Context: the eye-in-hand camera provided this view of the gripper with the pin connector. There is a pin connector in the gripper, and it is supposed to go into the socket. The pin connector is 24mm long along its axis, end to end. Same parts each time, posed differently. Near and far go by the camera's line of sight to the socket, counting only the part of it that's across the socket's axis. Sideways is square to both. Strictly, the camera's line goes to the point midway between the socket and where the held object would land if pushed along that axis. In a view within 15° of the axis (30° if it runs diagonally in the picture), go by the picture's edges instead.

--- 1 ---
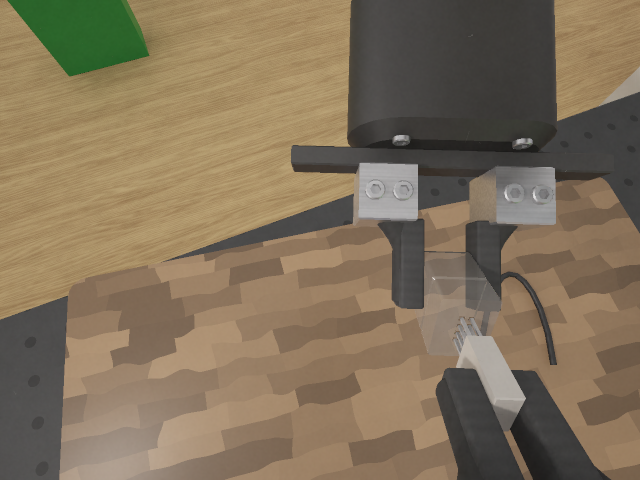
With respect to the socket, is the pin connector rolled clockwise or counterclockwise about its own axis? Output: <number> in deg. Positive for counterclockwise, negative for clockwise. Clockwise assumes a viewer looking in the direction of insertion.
0

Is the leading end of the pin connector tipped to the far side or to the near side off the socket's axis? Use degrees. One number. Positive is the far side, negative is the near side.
0

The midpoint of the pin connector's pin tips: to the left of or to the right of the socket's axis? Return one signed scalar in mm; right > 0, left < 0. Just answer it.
0.0

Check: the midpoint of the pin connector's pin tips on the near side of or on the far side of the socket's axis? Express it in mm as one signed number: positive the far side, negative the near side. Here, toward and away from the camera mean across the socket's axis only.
-0.2

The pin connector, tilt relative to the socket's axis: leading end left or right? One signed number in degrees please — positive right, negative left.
0

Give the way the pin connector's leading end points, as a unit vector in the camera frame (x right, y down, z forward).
[0.03, -0.51, 0.86]

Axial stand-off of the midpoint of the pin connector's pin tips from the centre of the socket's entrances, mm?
0.2 mm

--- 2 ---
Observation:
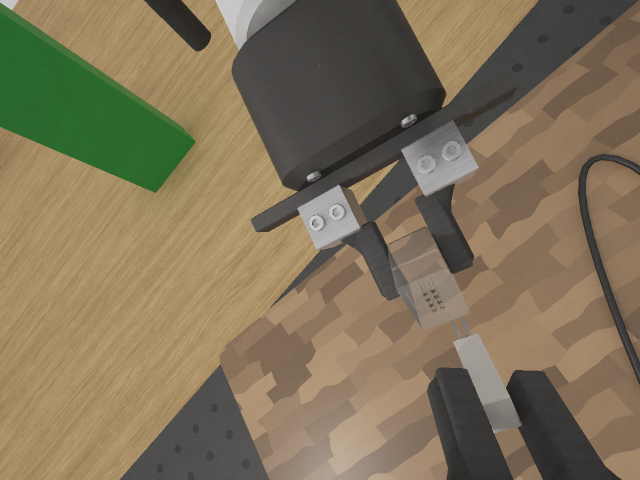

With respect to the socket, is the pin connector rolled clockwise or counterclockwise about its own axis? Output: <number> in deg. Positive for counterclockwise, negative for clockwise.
-3

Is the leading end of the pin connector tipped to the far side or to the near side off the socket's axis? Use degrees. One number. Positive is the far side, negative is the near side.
3

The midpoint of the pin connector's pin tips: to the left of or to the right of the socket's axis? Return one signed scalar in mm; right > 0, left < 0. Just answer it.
4.3

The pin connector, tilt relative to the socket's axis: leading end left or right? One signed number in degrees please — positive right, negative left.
-1

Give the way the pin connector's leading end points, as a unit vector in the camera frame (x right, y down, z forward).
[0.03, -0.51, 0.86]

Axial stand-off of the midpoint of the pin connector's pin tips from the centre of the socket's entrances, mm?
11.6 mm

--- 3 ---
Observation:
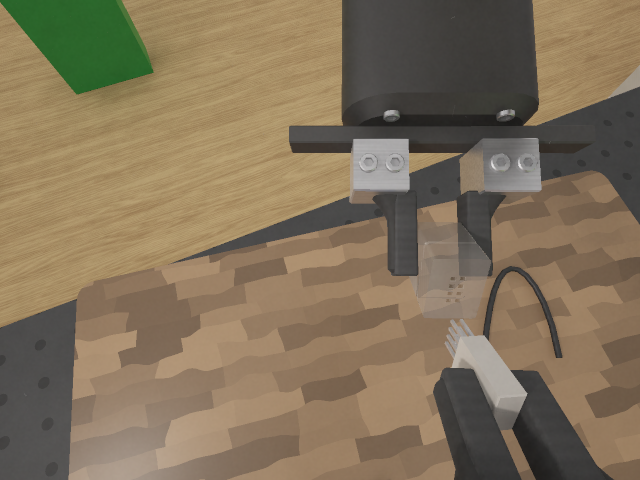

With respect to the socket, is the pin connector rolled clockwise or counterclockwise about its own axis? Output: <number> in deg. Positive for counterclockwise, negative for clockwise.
-1

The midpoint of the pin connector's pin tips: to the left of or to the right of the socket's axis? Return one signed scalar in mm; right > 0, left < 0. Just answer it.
-5.3

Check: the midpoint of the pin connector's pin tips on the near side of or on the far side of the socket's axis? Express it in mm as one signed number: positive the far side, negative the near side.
5.1

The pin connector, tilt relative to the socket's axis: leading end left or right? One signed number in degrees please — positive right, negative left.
-7

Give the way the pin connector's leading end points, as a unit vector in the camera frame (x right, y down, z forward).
[-0.10, -0.46, 0.88]

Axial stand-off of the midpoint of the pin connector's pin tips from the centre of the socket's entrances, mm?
8.9 mm

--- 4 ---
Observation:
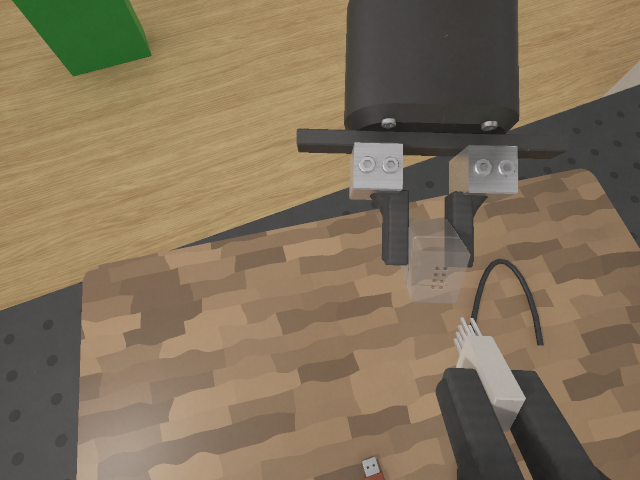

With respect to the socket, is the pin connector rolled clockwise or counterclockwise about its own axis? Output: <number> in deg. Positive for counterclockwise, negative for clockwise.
0

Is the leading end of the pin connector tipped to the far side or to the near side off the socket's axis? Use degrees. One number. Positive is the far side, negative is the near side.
0

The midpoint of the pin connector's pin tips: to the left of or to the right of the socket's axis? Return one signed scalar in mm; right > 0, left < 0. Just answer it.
0.0

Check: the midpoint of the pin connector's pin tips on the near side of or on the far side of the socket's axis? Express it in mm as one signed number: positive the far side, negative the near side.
0.0

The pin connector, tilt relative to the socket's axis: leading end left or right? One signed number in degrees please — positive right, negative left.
0

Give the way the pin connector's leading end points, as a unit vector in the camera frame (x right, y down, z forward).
[0.03, -0.51, 0.86]

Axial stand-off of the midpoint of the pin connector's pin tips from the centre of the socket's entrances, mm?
22.6 mm

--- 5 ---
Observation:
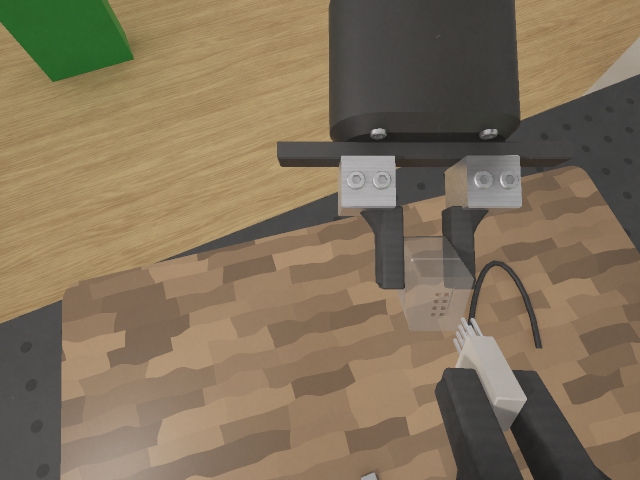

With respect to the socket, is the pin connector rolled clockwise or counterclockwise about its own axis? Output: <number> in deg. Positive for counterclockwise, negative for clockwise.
-4

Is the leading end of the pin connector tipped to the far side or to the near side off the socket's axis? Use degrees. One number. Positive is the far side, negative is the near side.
1

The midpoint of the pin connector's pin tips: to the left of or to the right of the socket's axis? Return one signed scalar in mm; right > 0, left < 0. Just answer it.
2.8

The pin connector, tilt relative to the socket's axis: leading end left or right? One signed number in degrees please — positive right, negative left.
2

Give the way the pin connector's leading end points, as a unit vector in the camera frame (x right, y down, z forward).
[0.03, -0.51, 0.86]

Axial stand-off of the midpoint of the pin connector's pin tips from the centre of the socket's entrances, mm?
9.9 mm

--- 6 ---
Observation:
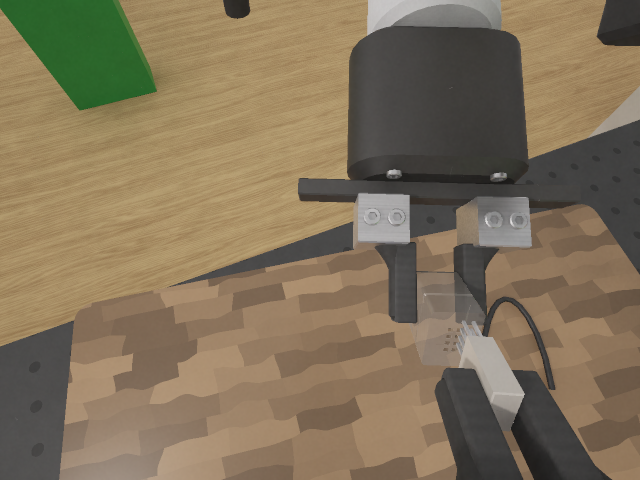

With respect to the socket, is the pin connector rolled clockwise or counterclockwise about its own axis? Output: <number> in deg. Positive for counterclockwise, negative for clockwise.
0

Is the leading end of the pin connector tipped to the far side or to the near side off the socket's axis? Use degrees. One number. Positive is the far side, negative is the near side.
1

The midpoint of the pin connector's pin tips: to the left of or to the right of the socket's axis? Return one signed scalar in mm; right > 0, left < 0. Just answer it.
4.1

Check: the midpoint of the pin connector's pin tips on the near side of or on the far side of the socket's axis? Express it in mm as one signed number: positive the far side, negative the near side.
-8.0

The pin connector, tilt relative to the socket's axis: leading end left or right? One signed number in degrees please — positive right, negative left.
2

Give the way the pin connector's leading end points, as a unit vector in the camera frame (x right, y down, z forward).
[0.07, -0.43, 0.90]

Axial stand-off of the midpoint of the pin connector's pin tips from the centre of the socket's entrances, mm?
7.1 mm

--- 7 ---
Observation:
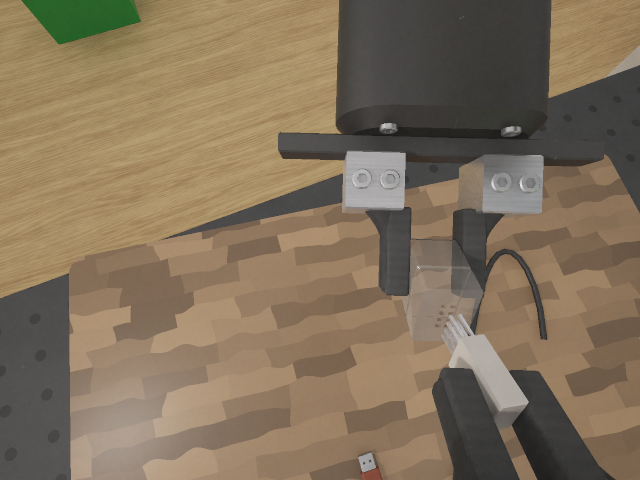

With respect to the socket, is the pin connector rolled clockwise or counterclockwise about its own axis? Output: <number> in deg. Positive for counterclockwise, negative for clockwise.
0

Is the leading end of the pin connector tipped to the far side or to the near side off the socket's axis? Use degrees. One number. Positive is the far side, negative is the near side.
-7

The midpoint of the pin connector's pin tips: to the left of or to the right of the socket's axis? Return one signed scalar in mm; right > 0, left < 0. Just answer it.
0.6

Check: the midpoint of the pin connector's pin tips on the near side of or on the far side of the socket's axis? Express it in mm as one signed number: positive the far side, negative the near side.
-1.4

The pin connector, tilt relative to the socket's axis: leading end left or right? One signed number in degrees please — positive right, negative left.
-9

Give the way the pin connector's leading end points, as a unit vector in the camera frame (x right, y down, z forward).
[-0.17, -0.60, 0.78]

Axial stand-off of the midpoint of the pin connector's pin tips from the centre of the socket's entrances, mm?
4.3 mm

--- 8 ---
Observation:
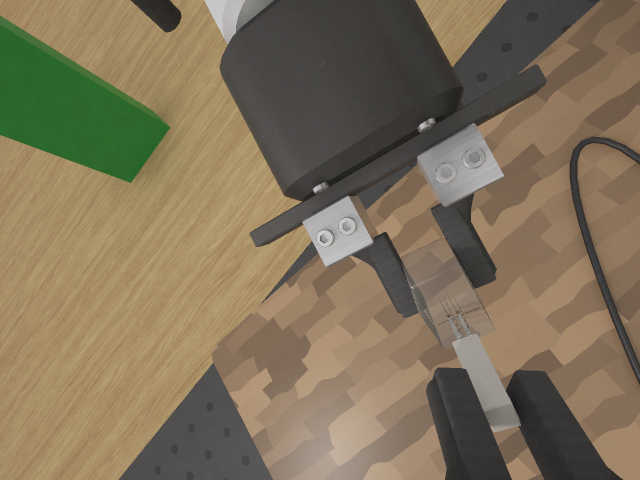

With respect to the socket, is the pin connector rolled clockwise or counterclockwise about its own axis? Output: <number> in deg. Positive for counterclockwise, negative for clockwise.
-2

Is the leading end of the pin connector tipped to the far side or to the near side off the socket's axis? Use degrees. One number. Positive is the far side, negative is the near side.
0

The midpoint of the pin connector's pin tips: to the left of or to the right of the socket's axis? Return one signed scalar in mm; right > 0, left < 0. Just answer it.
-0.3

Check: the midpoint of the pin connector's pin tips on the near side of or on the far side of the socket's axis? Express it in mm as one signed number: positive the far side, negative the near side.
-3.1

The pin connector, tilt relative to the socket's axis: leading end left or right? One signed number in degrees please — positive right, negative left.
0

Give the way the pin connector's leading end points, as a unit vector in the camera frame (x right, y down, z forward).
[-0.04, -0.59, 0.81]

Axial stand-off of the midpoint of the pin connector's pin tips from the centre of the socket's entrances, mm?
3.4 mm
